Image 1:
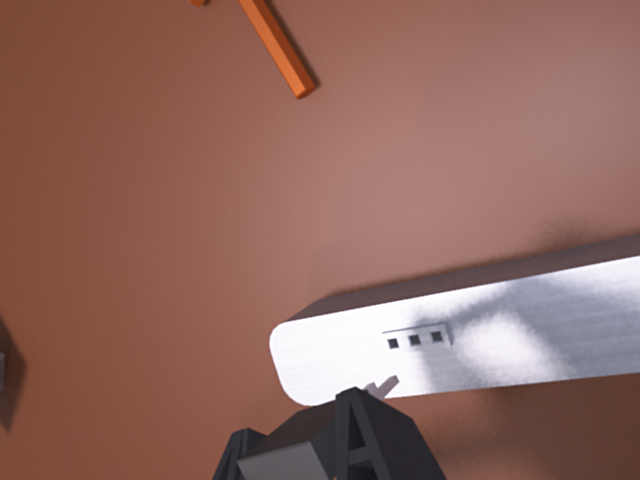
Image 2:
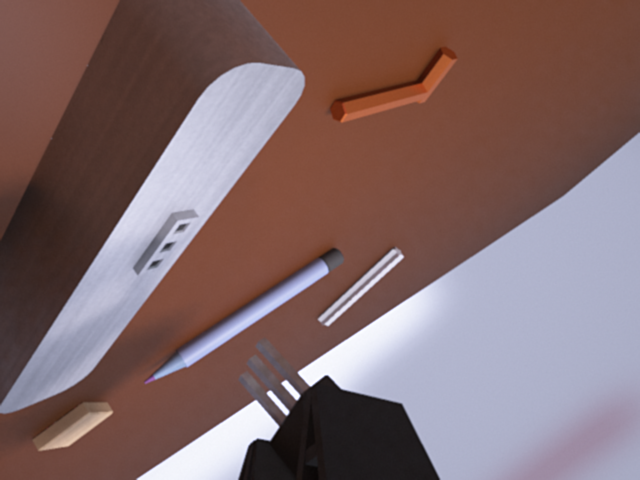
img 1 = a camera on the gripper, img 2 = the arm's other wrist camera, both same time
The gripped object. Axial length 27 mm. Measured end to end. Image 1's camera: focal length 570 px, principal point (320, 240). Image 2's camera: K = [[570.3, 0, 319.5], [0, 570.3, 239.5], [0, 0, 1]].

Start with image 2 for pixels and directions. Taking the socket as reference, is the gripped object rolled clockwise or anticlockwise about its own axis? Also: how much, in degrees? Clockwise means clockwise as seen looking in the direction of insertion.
anticlockwise, 13°
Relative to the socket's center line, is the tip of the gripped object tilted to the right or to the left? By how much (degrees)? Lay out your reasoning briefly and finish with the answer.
Tip at (251, 359)
10 mm back along its center line: (291, 404)
If it were straight, that would be at (286, 409)
The difference has a component of 6.8 px to the right
At about 6.32 px/mm, that's 6.8 / 6.32 = 1.1 mm
Its back end leans asin(1.1 / 10) = 6° that way, so its tip points to the left
Answer: left, 6°
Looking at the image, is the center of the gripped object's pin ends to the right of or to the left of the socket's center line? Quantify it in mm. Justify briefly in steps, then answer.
Tip at (251, 359), socket at (168, 246)
Gap along the axis ≈ 24.7 mm
Pushed straight in, it lands at (171, 246)
Its miss has a component of 2.8 px to the right
Scale that way ≈ 5.8 px/mm
Offset = 2.8 / 5.8 = 0.5 mm
Answer: right, 0.5 mm
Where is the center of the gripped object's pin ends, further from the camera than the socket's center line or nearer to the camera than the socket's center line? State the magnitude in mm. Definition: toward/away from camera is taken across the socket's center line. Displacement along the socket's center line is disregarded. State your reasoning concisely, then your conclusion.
Image 2: tip at (251, 359), socket at (168, 246)
Image 1: tip at (373, 386), socket at (414, 340)
Let g be the gap along the axis, d the offset away from image 2's camera, and s the offset to the right in image 2
s ≈ 0.5 mm
In image 2 it looks 23.1 mm out along the axis: 0.93 g + 0.38 d = 23.1
In image 1 it looks 11.0 mm out along the axis: 0.47 g - 0.88 d + 0.12 s = 11.0
Solving: g = 24.6 mm, d = 0.7 mm
Answer: further, 0.7 mm
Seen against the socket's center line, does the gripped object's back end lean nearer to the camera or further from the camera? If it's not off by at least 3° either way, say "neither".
nearer
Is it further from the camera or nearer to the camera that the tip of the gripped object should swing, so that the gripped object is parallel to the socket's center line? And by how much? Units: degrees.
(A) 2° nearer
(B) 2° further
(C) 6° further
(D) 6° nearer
D
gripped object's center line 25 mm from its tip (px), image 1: (289, 462)
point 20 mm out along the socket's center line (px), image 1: (382, 379)
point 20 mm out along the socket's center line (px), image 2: (232, 337)
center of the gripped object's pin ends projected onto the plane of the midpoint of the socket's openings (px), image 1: (413, 337)
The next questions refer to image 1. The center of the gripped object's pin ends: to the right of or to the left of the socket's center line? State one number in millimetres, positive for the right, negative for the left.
-0.2
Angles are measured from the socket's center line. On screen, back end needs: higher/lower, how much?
Higher, 3°
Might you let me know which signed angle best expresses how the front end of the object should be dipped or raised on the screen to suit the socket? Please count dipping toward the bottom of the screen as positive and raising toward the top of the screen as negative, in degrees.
+3°
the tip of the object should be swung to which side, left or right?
left
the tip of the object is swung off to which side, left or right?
right
